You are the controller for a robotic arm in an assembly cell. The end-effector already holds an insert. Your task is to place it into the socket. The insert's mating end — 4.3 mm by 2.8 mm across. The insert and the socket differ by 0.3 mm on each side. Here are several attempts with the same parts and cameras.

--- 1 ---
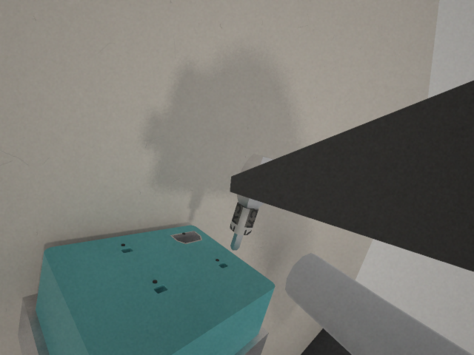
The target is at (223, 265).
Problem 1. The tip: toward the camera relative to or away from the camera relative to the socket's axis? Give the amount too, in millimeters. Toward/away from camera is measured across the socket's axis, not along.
toward, 1.9 mm
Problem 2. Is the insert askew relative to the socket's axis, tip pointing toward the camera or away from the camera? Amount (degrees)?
toward, 1.4°
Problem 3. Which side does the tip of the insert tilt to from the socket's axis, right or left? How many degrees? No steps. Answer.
left, 0.8°
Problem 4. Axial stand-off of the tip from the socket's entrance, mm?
11.6 mm

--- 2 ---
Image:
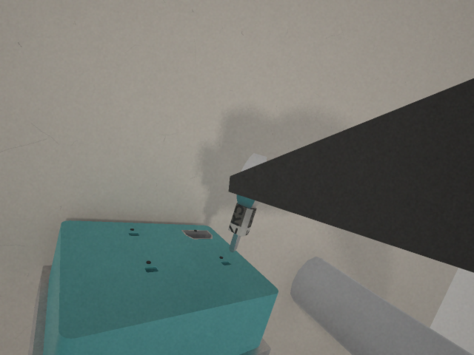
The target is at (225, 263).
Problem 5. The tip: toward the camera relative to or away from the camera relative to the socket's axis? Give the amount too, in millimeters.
away, 0.3 mm
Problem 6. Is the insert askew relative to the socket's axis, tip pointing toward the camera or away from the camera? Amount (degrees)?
toward, 2.2°
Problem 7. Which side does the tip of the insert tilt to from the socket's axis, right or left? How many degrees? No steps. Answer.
0.0°
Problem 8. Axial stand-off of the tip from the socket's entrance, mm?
6.9 mm

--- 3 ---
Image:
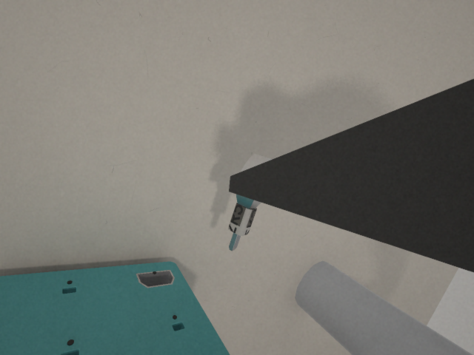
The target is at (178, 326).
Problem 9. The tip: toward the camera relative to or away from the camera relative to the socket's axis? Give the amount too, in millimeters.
away, 26.7 mm
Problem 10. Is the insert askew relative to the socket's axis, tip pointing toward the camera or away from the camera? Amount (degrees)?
toward, 2.2°
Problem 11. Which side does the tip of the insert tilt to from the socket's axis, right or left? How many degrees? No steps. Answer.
left, 0.2°
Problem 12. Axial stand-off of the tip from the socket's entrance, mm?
28.0 mm

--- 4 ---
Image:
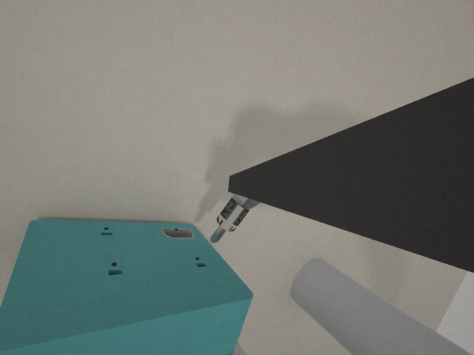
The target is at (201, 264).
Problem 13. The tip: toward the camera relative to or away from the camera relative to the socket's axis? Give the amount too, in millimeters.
away, 7.2 mm
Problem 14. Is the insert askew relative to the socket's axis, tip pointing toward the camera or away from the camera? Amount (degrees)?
toward, 1.6°
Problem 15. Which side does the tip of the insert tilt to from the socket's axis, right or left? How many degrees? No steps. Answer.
left, 18.8°
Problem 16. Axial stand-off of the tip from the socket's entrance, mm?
9.7 mm

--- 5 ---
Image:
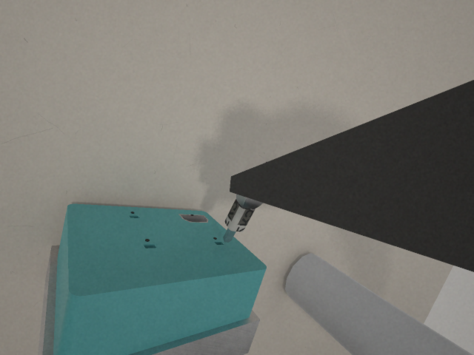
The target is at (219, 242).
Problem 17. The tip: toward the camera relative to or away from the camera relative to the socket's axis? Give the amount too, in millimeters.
toward, 1.5 mm
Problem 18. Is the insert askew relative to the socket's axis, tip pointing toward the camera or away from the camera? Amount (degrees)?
away, 9.9°
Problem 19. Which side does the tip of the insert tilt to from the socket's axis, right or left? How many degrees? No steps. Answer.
left, 8.6°
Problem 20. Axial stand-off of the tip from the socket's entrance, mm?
2.9 mm
